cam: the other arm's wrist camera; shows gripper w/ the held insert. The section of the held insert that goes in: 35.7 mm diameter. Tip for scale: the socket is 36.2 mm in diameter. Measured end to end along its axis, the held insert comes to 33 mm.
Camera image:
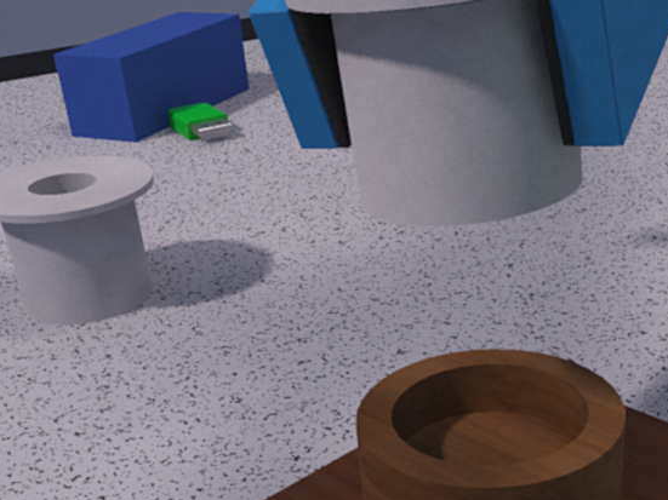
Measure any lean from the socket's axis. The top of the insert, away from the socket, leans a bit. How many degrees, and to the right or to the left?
4° to the left
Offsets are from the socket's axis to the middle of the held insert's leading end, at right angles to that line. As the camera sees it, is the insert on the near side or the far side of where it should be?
the near side
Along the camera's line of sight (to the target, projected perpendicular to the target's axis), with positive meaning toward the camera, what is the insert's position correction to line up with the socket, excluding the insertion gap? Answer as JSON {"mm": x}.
{"mm": -1.1}
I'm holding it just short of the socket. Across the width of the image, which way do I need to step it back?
To the right.
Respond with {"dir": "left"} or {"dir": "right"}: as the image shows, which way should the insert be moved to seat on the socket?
{"dir": "right"}
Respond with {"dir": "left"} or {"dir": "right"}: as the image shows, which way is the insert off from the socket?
{"dir": "left"}
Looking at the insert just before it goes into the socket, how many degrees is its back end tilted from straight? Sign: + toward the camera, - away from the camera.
-2°
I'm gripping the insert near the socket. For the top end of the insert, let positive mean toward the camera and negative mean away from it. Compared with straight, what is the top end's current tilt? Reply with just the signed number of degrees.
-2
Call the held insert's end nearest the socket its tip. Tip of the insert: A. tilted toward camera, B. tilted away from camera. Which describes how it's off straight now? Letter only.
A
